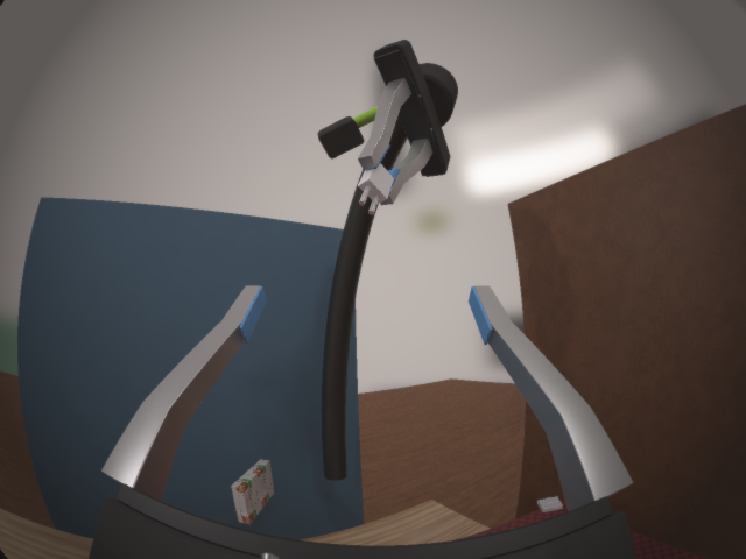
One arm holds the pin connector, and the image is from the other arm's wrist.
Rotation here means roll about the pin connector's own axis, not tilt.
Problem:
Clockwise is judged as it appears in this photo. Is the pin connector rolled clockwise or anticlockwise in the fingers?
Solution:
anticlockwise
